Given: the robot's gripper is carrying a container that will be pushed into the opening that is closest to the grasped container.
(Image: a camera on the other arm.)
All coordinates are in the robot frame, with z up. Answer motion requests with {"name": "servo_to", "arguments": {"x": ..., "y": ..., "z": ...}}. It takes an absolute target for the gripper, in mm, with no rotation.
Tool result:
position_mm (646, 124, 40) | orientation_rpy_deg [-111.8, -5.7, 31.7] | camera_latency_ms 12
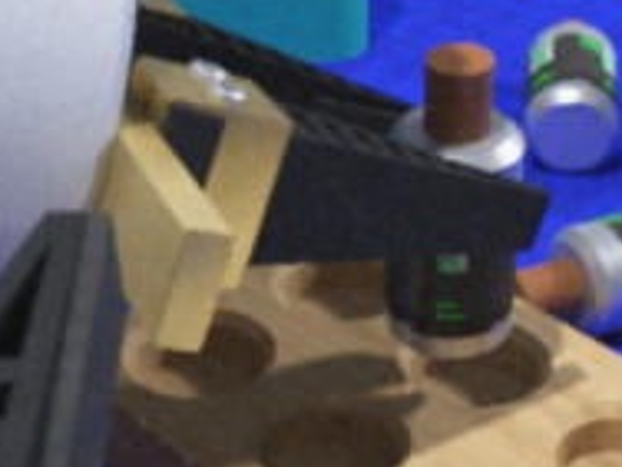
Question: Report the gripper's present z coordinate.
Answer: 40 mm
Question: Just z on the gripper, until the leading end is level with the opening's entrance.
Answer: {"name": "servo_to", "arguments": {"x": 646, "y": 124, "z": 32}}
